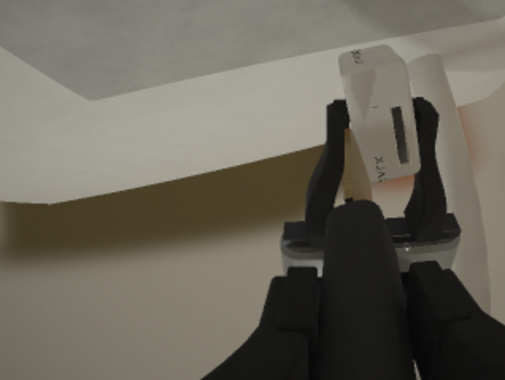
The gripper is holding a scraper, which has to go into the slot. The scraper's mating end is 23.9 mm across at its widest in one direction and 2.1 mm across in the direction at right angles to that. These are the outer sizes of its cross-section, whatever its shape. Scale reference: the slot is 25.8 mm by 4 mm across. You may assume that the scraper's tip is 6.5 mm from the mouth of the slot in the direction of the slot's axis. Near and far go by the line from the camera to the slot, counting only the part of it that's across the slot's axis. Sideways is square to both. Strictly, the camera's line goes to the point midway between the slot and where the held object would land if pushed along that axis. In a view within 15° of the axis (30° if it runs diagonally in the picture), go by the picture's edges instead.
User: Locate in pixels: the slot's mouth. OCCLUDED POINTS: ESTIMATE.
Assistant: (400, 136)
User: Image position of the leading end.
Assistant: (357, 148)
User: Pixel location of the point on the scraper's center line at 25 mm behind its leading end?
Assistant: (359, 180)
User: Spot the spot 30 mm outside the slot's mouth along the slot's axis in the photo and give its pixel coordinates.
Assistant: (417, 173)
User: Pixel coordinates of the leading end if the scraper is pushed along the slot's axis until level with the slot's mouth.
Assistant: (355, 141)
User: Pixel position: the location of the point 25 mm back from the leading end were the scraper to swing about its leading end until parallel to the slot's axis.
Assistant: (364, 181)
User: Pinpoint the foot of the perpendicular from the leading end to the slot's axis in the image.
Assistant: (403, 143)
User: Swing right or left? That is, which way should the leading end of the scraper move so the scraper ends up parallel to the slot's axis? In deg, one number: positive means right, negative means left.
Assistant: -3
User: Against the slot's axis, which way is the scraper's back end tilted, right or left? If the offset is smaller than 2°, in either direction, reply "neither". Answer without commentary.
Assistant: left
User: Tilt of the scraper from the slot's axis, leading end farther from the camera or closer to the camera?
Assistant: farther
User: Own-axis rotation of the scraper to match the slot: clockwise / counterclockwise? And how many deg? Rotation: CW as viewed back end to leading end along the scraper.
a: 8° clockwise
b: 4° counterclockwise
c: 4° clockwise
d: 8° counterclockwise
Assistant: a
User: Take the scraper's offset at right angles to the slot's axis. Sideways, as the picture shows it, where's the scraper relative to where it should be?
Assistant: Too far left
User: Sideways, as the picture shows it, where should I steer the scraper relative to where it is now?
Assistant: Further right
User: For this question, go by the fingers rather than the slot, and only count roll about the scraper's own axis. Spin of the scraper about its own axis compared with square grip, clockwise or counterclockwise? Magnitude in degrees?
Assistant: 20° counterclockwise
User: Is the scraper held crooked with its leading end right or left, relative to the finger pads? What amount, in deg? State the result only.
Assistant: 3° right
